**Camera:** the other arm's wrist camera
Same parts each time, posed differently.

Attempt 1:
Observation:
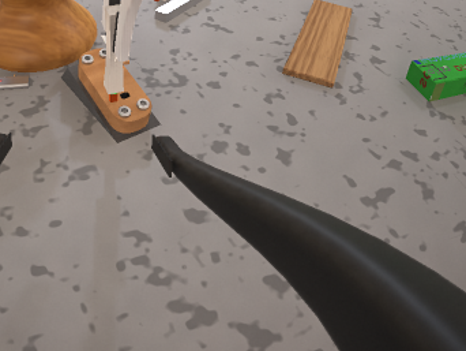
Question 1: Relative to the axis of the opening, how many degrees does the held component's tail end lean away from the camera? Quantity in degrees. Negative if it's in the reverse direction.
6

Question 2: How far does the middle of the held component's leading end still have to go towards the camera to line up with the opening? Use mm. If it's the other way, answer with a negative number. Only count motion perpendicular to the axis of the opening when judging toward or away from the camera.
-4.0

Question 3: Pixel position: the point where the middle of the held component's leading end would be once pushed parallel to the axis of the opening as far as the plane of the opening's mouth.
[113, 100]

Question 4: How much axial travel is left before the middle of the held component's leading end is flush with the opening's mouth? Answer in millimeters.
0.3 mm

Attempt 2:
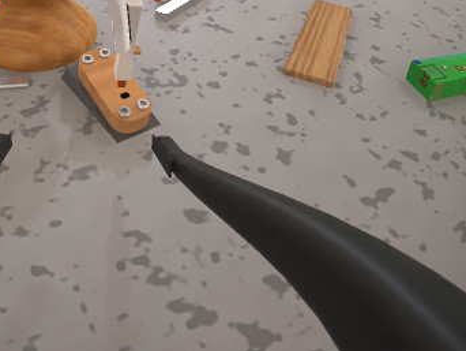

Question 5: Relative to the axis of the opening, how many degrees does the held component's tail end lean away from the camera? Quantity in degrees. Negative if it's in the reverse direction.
-1

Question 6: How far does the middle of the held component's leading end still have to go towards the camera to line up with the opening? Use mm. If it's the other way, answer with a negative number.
-1.0

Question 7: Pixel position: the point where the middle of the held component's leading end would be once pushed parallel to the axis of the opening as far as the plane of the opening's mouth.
[119, 96]

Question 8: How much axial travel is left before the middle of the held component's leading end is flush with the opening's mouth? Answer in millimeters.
7.2 mm

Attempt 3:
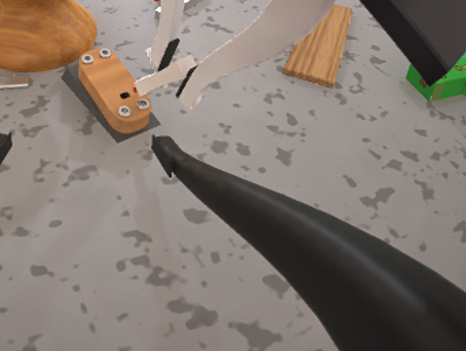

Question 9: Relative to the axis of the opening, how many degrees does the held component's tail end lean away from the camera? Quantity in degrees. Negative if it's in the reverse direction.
-27

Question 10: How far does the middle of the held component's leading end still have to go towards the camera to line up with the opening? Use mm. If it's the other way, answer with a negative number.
2.1

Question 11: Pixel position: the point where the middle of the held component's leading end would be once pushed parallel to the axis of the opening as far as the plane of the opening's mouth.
[135, 93]

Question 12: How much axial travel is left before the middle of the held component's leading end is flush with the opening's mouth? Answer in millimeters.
3.1 mm

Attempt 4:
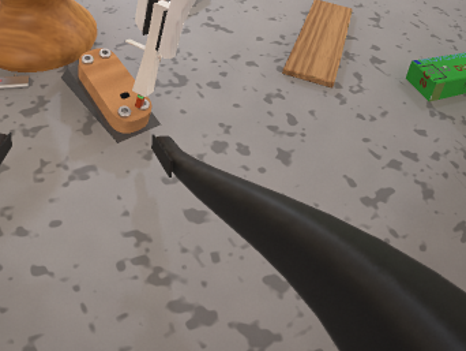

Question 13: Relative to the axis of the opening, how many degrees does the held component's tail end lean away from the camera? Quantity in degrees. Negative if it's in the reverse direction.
20

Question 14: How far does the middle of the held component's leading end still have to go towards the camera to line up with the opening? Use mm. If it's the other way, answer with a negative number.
-6.8

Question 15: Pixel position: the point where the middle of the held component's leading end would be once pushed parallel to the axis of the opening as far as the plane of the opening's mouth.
[137, 110]

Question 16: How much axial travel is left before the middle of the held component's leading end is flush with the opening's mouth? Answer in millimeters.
2.9 mm
